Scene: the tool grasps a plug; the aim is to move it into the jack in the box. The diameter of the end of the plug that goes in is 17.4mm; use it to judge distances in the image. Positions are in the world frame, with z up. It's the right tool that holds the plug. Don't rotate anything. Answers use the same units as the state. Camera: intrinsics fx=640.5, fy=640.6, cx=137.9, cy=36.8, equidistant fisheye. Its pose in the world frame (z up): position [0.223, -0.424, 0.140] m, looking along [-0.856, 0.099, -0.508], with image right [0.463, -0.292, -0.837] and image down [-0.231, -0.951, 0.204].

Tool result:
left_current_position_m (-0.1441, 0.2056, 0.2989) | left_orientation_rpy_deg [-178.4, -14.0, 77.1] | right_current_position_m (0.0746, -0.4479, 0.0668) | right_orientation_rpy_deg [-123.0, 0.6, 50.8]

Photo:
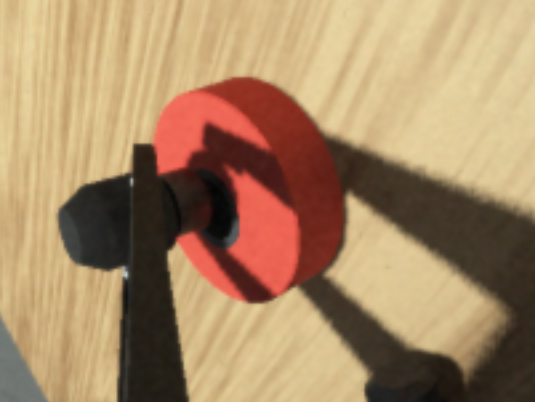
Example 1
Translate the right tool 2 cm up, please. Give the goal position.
(0.0746, -0.4479, 0.0868)
